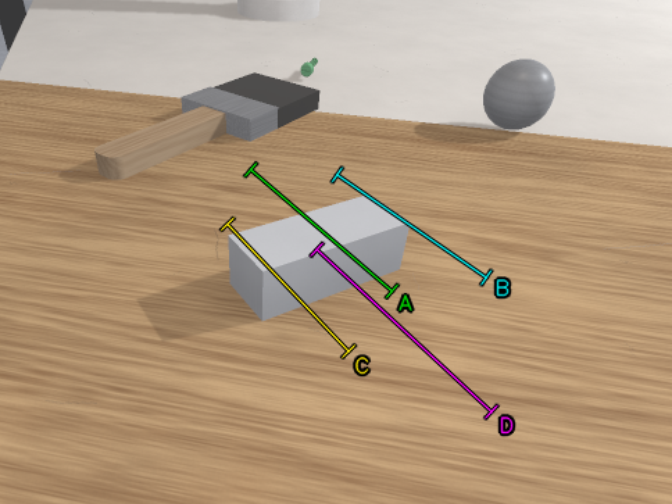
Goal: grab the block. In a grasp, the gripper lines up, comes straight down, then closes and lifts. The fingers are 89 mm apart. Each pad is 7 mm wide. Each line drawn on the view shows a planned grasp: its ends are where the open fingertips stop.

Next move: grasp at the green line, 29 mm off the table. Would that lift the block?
No
